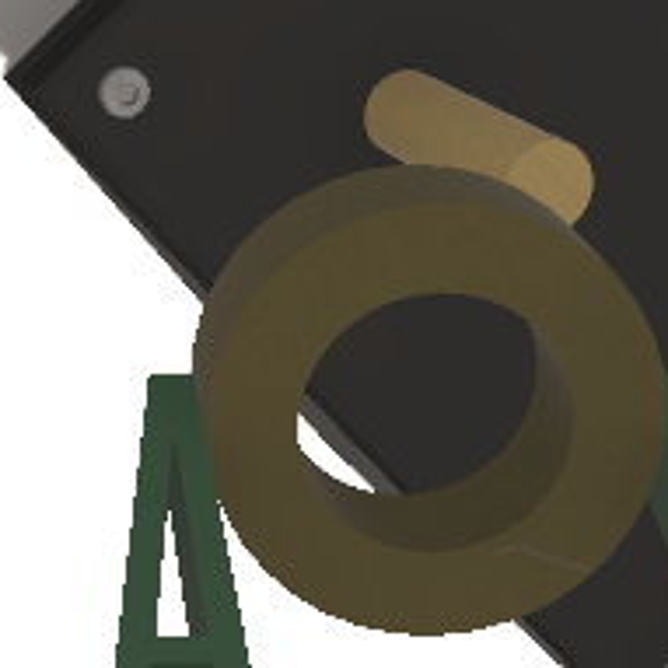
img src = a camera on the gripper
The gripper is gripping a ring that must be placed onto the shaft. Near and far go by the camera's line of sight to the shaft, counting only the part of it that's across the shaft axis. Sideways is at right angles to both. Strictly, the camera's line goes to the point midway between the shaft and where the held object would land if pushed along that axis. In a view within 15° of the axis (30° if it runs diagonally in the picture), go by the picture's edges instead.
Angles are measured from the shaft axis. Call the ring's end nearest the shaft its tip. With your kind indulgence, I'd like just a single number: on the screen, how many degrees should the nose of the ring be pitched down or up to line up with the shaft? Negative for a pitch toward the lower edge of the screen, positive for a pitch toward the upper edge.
-8°
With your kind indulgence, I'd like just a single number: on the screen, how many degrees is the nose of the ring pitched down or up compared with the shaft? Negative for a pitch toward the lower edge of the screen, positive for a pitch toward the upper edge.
+8°
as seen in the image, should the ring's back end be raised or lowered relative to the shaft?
it should be raised.
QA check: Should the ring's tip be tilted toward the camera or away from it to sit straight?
The tip should be tilted 12° toward the camera.
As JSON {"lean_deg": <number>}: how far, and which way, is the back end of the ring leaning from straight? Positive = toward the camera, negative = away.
{"lean_deg": 12}
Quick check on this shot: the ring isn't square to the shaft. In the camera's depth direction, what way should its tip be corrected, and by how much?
Toward the camera, 12°
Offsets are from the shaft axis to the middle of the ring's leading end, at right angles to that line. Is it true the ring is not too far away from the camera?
Yes
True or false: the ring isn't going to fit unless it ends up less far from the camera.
False
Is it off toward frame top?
No
